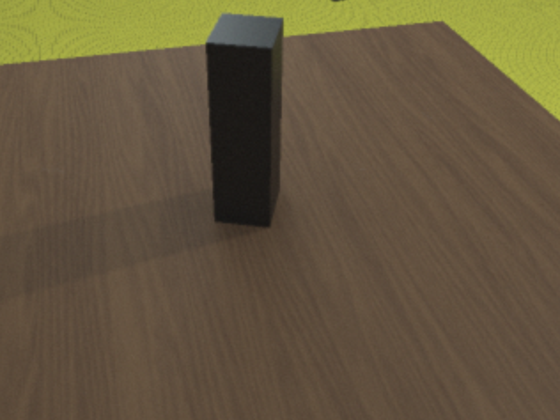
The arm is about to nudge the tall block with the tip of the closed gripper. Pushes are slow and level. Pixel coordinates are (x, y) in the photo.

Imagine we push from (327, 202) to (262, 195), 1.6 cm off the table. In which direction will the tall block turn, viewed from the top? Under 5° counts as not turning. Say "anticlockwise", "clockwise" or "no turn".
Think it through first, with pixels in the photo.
In the photo, it goes mostly left.
The center of mass is at (247, 125). Projected to the push's height, it's at (247, 175).
The push's line passes below the center of mass.
Pushing left, below the center of mass, turns it clockwise.
Answer: clockwise
